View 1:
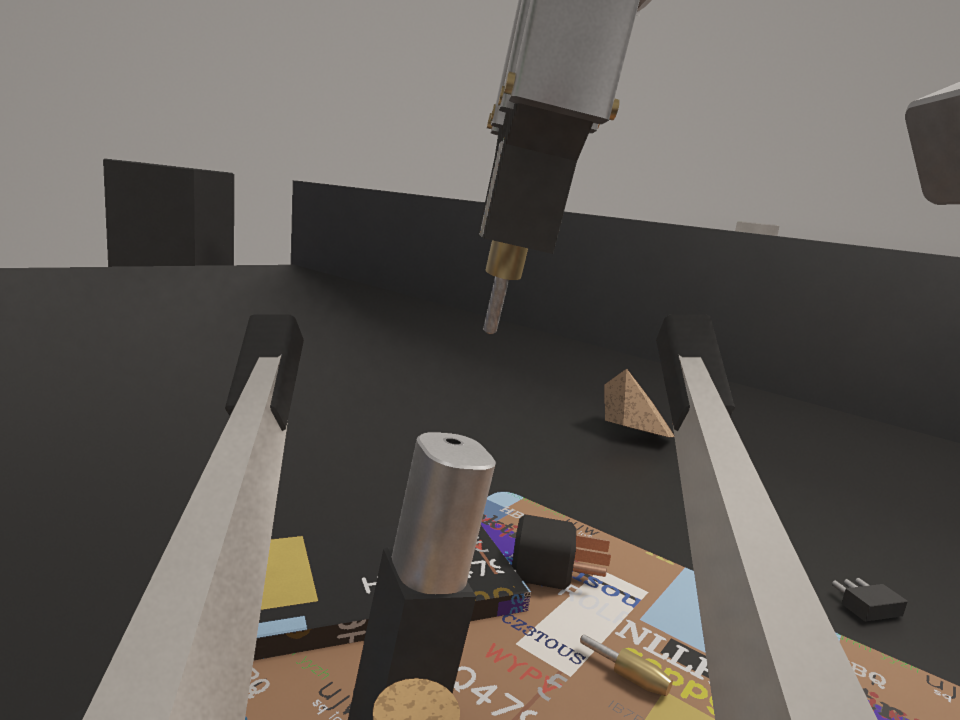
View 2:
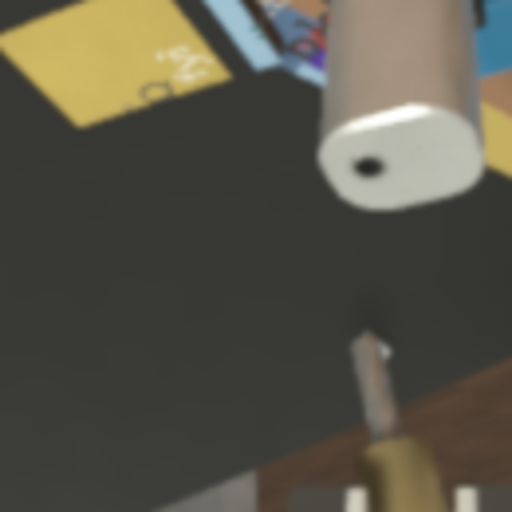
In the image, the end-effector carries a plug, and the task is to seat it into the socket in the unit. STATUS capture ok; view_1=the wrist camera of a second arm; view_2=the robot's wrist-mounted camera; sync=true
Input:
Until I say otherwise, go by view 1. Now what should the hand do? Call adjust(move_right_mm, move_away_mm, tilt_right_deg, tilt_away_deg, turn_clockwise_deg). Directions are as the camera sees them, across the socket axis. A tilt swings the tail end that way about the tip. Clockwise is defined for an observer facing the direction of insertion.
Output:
adjust(-3.2, -0.3, 0, 12, 0)
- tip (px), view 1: (489, 332)
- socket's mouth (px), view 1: (453, 441)
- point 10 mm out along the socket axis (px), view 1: (460, 410)
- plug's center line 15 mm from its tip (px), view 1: (500, 283)
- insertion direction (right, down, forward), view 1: [-0.22, 0.95, 0.20]
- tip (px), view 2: (364, 341)
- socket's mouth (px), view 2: (369, 167)
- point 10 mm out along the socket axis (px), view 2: (368, 215)
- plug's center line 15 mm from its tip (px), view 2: (387, 437)
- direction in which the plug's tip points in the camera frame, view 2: [-0.21, -0.81, 0.55]
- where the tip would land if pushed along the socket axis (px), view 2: (368, 153)
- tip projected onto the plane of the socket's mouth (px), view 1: (463, 443)
